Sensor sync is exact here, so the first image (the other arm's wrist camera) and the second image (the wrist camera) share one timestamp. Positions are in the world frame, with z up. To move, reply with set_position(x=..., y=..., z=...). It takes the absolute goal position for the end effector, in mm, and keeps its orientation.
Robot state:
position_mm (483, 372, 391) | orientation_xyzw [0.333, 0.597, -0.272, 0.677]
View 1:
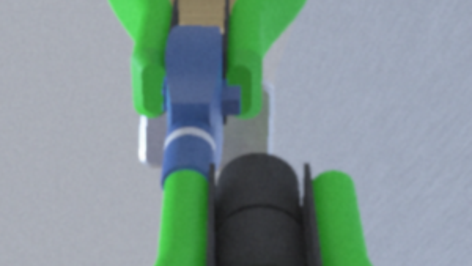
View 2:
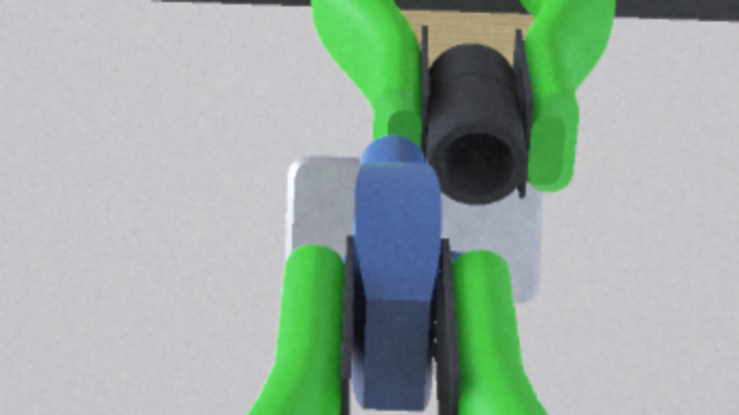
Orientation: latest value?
[0.333, 0.597, -0.272, 0.677]

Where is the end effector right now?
(483, 372, 391)
